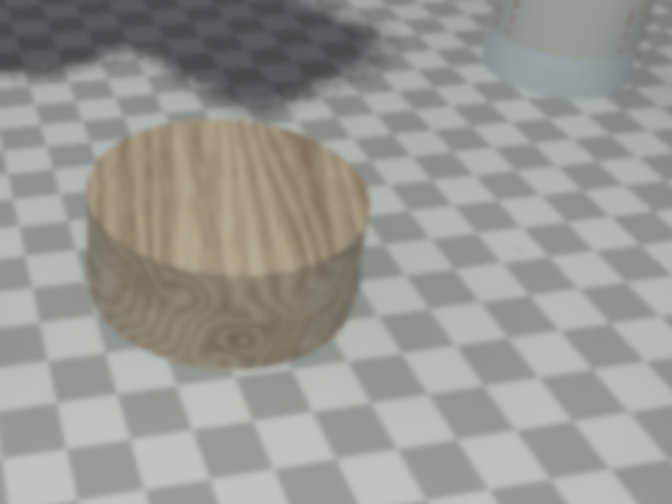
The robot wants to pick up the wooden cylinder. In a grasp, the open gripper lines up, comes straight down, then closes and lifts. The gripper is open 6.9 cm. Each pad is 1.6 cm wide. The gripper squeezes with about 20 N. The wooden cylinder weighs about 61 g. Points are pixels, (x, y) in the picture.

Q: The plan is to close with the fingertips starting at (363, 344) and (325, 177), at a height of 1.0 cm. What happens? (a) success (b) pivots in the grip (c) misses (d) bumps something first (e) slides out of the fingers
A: e
